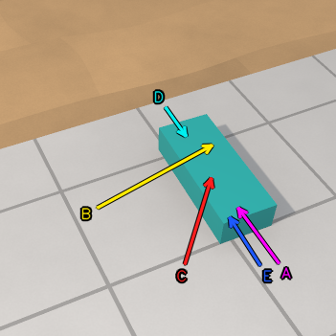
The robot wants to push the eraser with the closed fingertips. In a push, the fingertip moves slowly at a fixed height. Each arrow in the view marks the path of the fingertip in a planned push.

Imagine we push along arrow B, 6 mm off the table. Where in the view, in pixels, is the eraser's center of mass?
(212, 174)

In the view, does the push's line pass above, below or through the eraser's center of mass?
Above it

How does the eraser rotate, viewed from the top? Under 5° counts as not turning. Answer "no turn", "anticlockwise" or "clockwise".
clockwise
